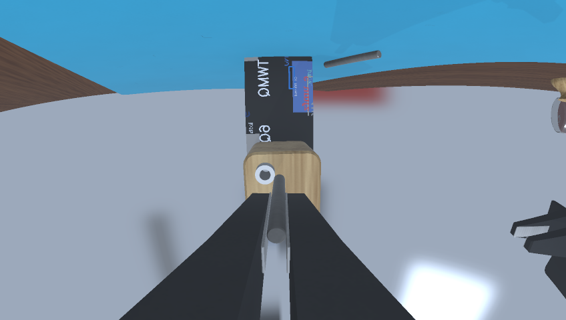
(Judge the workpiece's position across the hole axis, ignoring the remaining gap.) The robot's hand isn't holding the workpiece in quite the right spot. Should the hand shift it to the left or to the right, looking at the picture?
It should shift it to the left.
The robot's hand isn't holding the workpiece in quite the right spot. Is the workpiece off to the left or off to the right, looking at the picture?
It's off to the right.
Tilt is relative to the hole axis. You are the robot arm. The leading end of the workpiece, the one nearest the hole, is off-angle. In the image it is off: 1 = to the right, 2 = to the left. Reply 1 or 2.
1
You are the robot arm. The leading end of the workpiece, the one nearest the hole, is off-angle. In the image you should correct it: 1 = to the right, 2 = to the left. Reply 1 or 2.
2
